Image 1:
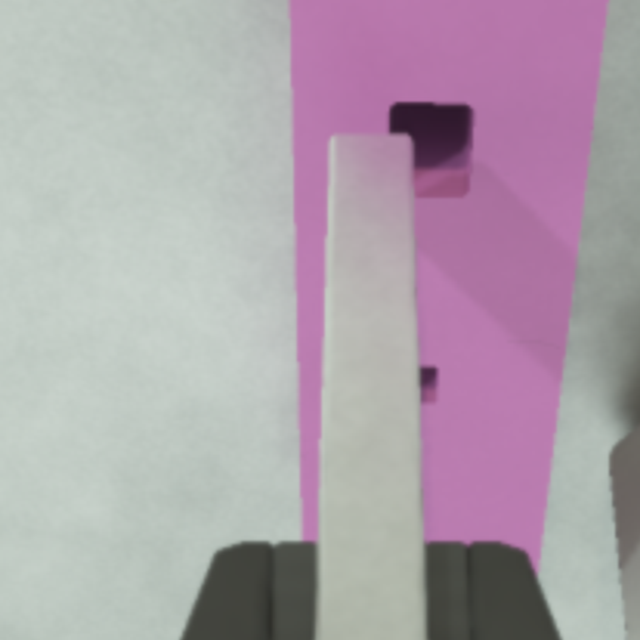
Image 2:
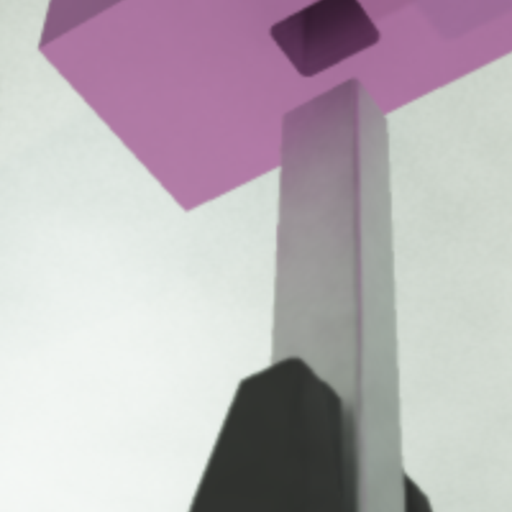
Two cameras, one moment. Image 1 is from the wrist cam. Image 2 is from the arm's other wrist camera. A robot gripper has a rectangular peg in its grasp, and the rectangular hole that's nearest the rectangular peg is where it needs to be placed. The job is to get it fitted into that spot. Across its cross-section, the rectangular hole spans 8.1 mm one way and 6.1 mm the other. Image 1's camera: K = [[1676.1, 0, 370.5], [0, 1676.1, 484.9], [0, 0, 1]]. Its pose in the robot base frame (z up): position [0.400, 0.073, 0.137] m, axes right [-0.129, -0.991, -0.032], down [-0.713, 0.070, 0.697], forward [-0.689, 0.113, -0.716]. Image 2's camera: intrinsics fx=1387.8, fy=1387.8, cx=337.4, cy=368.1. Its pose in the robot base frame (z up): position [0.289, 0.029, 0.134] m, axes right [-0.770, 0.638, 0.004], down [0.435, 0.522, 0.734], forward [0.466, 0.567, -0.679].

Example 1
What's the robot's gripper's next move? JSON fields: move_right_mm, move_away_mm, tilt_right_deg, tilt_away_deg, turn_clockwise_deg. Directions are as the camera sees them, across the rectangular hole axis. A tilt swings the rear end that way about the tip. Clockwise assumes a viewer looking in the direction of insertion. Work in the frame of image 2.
{"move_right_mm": -0.9, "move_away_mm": -4.3, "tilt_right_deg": 0, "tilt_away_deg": 2, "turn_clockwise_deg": 1}
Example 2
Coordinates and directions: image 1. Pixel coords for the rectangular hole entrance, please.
(429, 151)
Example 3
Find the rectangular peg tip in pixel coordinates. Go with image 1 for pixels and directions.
(371, 177)
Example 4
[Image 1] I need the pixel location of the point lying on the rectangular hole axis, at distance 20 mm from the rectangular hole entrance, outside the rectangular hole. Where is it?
(427, 323)
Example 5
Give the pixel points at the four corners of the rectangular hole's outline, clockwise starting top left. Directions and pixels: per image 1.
(388, 101), (475, 103), (469, 198), (386, 196)
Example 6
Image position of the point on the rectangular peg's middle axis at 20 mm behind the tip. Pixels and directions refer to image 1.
(371, 366)
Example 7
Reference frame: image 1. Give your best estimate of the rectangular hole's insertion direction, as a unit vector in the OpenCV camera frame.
[0.03, -0.70, 0.72]
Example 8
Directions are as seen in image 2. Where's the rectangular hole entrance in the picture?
(325, 34)
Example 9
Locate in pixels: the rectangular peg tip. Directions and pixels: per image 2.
(335, 117)
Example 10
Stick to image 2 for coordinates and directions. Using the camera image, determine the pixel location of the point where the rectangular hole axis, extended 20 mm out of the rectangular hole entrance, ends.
(324, 185)
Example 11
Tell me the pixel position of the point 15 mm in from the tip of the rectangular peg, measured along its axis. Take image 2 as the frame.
(334, 231)
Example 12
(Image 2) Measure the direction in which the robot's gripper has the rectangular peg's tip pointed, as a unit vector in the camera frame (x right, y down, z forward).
[0.00, -0.71, 0.71]
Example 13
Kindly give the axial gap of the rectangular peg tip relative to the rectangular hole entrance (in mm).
5.9
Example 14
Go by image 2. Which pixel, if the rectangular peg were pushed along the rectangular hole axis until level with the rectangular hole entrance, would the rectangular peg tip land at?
(335, 76)
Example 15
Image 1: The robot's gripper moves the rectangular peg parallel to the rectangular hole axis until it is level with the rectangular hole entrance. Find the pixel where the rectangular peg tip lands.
(373, 131)
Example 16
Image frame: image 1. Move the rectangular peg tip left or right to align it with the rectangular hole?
Right
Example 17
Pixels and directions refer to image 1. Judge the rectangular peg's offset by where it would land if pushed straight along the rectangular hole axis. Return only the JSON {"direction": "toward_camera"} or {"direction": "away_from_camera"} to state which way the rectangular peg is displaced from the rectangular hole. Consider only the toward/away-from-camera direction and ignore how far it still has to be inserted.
{"direction": "toward_camera"}
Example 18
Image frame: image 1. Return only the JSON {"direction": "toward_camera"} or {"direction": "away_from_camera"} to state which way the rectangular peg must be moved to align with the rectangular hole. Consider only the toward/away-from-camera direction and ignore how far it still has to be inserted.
{"direction": "away_from_camera"}
